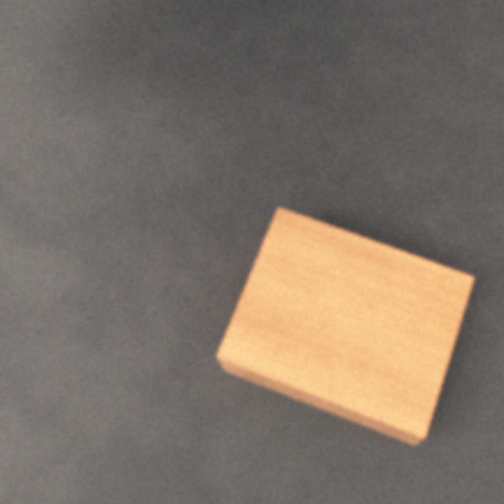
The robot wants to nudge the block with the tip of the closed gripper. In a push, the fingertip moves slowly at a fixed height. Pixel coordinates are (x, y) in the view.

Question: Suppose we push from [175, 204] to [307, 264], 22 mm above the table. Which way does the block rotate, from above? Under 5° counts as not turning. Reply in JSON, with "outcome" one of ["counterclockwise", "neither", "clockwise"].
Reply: {"outcome": "clockwise"}
